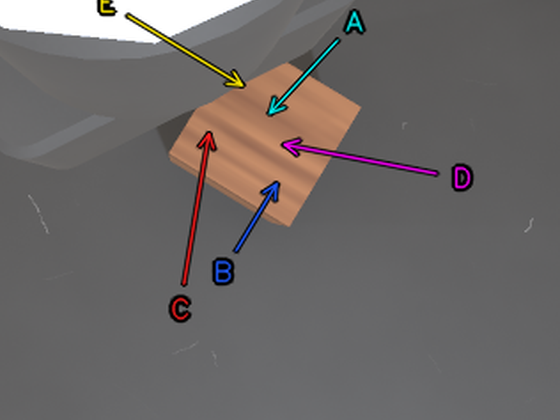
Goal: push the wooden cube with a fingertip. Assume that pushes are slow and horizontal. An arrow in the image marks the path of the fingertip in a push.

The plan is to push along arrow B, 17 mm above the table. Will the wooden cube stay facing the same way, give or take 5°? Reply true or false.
false

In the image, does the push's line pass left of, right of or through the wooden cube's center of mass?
Right of it

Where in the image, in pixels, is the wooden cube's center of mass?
(257, 136)

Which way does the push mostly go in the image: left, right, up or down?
up

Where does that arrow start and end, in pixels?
From (236, 250) to (276, 184)
